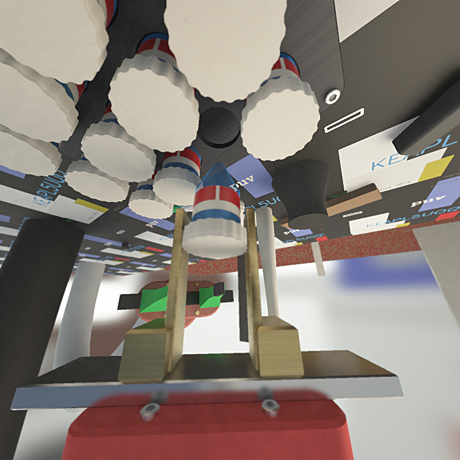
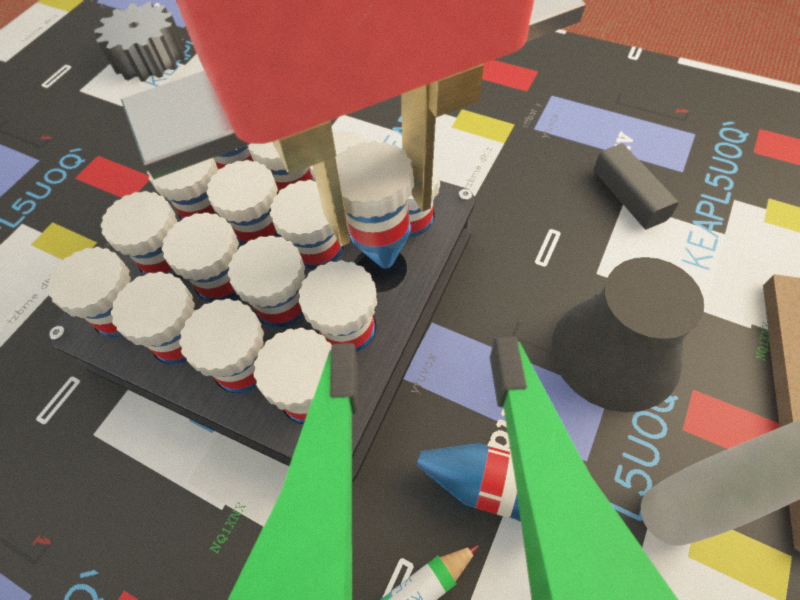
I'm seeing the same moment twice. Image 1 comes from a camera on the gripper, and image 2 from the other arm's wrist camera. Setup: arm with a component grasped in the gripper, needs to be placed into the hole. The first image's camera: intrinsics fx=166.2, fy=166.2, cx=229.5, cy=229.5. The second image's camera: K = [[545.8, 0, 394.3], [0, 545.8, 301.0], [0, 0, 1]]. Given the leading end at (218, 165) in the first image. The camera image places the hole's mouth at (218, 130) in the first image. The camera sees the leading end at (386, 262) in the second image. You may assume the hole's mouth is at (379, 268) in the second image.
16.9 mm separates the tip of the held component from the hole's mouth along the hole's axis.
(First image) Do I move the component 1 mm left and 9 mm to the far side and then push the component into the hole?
Not yet. That move goes the wrong way. Tilt the component's back end 4° to the far side, pivoting on its leading end. Move the component 1 mm left and 9 mm to the near side. Then slide it straight in.
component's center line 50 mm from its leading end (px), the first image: (215, 246)
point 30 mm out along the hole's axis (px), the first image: (217, 172)
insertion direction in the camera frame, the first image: [-0.01, -0.92, 0.39]
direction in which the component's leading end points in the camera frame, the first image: [0.00, -0.90, 0.45]
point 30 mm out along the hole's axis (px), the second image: (373, 227)
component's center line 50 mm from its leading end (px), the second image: (369, 172)
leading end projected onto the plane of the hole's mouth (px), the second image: (388, 284)
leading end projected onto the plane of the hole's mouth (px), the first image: (219, 144)
